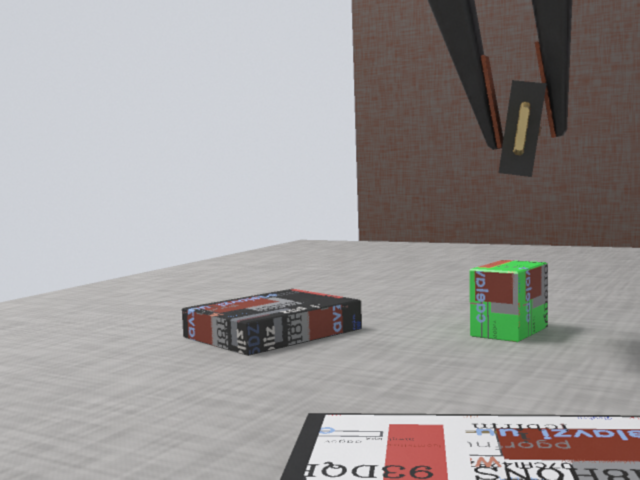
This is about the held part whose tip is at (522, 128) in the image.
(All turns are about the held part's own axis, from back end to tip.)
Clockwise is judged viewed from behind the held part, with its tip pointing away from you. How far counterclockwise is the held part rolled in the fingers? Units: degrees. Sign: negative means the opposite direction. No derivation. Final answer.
19

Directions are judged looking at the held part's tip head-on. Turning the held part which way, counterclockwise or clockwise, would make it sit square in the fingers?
Counterclockwise
